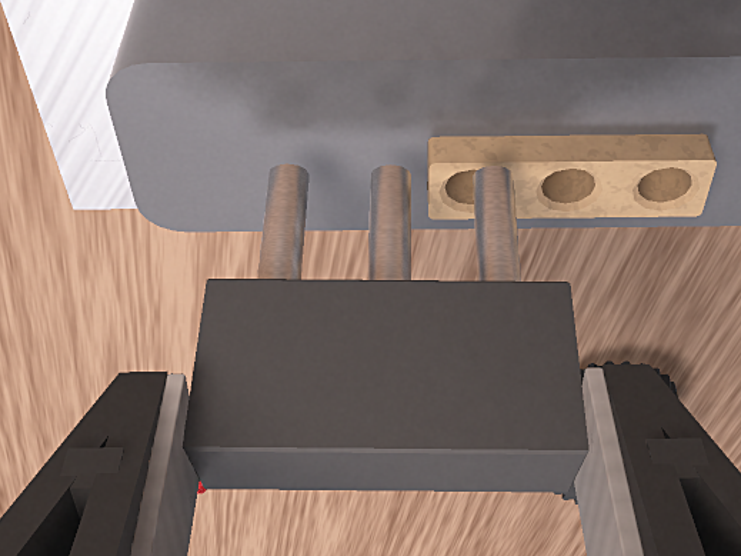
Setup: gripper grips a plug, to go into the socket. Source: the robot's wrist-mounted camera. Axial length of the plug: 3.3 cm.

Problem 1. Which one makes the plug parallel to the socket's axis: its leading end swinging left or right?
Left
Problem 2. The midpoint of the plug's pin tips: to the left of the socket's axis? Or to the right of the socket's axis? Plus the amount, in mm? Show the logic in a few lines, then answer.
Leading end at (390, 175), socket at (569, 190)
Gap along the axis ≈ 2.5 mm
Pushed straight in, it lands at (390, 159)
Its miss has a component of 174.5 px left
Scale that way ≈ 8.23 px/mm
Offset = 174.5 / 8.23 = 21.2 mm
Final answer: 21.2 mm left
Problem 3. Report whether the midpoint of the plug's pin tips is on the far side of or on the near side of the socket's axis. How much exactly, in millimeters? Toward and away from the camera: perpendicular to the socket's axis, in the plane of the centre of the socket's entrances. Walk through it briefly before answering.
Leading end at (390, 175), socket at (569, 190)
Gap along the axis ≈ 2.5 mm
Pushed straight in, it lands at (390, 159)
Its miss has a component of 45.9 px to the near side
Scale that way ≈ 5.4 px/mm
Offset = 45.9 / 5.4 = 8.5 mm
Final answer: 8.5 mm to the near side
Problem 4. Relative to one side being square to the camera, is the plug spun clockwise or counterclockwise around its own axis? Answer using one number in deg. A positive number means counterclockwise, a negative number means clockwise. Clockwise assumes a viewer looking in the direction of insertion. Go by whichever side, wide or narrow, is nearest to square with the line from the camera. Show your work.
Across its leading end, its midline runs from (270, 174) to (511, 176)
Square to the camera, that would run from (270, 173) to (511, 177)
So it's rolled about 1° counterclockwise
Final answer: +1
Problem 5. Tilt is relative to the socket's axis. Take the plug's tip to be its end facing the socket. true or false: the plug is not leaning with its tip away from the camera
true
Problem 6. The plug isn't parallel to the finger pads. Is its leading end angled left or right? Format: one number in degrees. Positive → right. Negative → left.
+1
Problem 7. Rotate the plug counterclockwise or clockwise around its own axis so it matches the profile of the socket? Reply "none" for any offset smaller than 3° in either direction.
none
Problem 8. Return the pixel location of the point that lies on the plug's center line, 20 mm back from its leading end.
(388, 342)
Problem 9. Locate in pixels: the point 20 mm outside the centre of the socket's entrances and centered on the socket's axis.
(595, 335)
